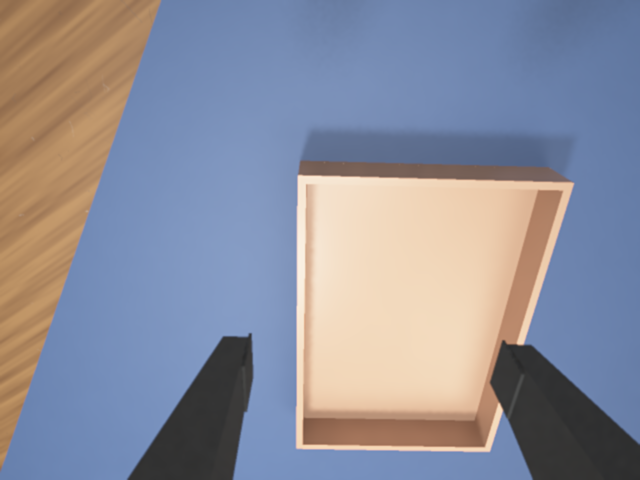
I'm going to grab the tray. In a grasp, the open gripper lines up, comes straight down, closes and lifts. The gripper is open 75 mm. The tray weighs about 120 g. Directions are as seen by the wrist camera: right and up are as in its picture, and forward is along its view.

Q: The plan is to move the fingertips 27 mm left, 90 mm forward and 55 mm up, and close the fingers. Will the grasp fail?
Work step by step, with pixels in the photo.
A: Open fingertips: [228, 201] and [372, 206]
Their height above the table: 16 mm
Way in: clear.
The fingers overlap it by 10 mm from their tips.
Width at the pads: 3 mm
Once gripped, the pads press on it head-on.
Weight: about 120 g
Center of mass: [405, 319], 103 mm horizontally from the middle of where it's gripped
The pads can hold that.
Answer: No

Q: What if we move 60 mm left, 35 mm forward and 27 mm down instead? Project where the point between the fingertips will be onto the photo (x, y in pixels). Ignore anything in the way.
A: [209, 403]

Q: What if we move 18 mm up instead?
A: [374, 300]

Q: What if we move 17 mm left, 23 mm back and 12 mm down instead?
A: [317, 429]

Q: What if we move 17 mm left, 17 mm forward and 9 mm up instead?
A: [320, 319]
